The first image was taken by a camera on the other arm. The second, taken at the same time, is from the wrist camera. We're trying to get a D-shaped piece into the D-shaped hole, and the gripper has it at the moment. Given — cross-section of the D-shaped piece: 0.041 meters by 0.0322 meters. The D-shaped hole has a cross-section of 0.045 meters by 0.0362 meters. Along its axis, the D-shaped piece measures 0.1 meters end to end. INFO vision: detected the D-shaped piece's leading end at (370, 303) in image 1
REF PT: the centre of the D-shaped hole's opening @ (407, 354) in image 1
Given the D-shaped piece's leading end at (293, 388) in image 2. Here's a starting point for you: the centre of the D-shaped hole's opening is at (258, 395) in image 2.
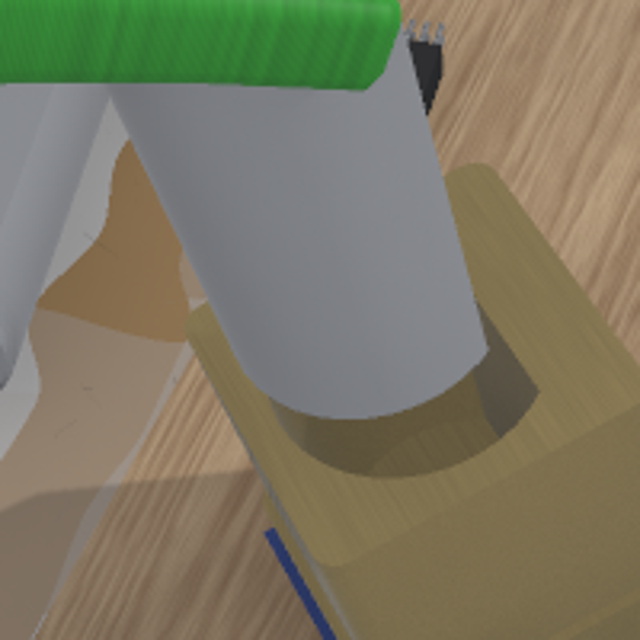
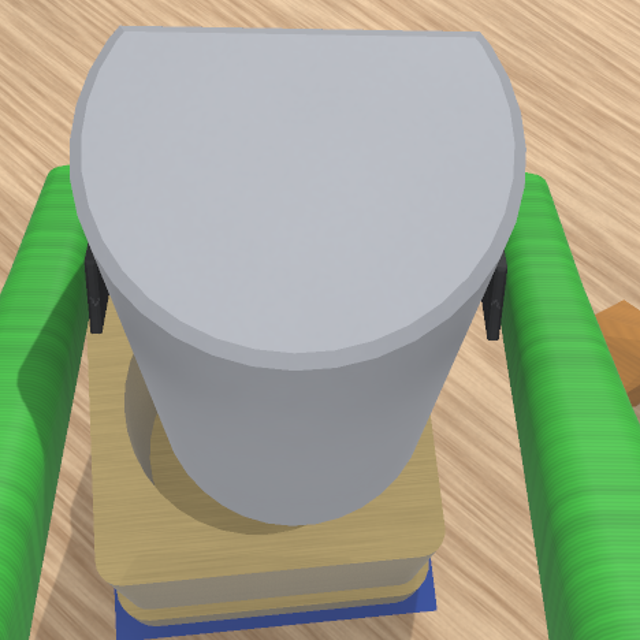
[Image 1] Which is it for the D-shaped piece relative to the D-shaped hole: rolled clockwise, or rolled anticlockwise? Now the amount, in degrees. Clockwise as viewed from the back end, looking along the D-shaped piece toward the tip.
6° clockwise
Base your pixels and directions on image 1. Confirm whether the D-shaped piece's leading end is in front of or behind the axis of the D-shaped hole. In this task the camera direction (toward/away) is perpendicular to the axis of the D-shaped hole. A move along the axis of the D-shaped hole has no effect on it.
In front
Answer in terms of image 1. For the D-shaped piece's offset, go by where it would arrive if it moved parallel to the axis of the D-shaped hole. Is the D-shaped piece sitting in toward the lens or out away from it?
in
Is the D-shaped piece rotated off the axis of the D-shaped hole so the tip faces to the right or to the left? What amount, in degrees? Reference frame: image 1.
0°
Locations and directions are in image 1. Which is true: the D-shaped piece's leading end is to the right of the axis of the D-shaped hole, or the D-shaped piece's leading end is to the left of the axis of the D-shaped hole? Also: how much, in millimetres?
2.7 mm left
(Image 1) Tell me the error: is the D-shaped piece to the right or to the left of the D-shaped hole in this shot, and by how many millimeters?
To the left, 2.7 millimeters
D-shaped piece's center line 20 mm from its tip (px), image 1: (335, 203)
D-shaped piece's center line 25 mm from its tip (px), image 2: (294, 348)
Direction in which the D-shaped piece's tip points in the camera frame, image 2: [-0.01, 0.40, 0.92]
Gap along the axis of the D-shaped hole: 20.4 mm
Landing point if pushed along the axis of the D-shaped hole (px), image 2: (293, 415)
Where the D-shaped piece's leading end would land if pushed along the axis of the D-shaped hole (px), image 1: (401, 389)
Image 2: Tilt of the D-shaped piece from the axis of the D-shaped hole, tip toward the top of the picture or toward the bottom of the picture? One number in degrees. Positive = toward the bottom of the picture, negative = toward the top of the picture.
0
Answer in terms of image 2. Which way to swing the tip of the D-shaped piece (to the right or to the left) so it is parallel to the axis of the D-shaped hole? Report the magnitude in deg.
0°
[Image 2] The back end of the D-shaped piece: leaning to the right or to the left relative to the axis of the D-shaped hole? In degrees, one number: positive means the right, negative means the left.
0
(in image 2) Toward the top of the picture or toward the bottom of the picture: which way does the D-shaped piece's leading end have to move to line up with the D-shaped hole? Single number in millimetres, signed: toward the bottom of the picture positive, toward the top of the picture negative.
-3.3
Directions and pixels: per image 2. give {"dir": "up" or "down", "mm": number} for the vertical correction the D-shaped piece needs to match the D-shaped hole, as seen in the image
{"dir": "up", "mm": 3.3}
